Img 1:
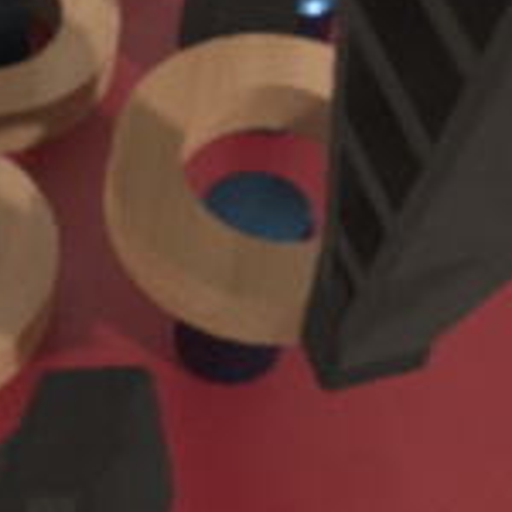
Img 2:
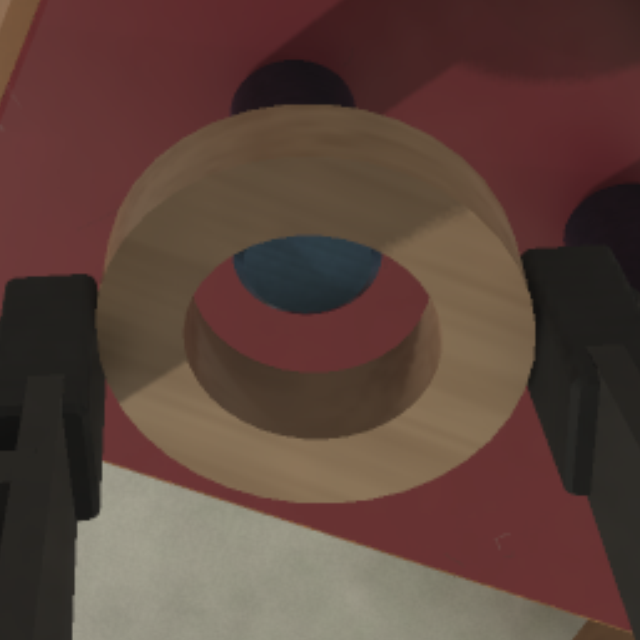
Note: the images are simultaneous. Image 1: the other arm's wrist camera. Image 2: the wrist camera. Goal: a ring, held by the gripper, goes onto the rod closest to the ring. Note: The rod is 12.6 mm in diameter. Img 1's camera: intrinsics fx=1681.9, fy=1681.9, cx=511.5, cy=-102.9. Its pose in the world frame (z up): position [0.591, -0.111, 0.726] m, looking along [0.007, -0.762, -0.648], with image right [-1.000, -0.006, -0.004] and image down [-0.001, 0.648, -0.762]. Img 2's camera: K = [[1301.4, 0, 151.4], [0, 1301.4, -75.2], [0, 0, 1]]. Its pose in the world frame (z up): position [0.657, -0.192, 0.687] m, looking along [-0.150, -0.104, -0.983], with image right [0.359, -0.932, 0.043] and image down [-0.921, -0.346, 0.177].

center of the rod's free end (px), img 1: (258, 211)
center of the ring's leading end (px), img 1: (268, 203)
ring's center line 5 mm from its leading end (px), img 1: (276, 175)
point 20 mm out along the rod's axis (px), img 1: (288, 86)
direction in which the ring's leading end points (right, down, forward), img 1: [-0.26, 0.71, 0.66]
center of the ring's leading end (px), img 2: (309, 278)
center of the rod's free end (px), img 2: (307, 262)
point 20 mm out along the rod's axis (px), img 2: (325, 443)
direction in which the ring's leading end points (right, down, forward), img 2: [0.09, -0.40, 0.91]
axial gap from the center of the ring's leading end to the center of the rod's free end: 0.9 mm
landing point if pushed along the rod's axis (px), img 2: (309, 271)
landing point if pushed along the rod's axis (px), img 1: (266, 209)
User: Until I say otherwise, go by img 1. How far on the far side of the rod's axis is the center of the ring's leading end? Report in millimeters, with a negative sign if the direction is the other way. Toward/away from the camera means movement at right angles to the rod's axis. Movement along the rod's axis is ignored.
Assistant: 0.5
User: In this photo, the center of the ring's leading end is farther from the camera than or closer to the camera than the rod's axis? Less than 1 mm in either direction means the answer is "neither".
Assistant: neither
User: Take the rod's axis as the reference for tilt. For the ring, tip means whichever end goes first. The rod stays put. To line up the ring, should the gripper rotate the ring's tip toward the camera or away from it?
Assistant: Rotate the tip 2° toward the camera.
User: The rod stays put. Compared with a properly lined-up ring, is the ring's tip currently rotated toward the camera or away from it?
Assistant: The tip is rotated 2° away from the camera.
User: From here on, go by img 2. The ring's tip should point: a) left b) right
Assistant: a
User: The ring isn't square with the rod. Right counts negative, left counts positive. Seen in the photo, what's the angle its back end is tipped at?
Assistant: 3°
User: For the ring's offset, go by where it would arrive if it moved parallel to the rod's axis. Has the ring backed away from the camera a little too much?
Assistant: Yes
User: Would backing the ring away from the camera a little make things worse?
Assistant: Yes
